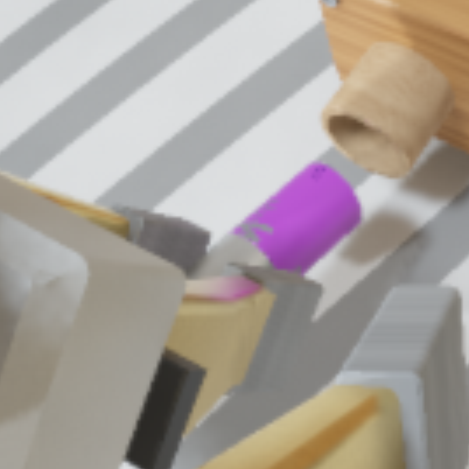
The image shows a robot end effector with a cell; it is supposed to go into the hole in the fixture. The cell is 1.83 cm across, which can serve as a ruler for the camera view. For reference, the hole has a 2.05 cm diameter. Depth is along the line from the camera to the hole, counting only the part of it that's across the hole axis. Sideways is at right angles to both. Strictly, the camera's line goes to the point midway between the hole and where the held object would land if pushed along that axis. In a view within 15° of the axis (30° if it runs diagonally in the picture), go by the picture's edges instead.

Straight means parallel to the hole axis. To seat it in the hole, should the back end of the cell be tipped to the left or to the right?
right
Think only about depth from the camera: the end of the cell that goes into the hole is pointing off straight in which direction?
Away from the camera
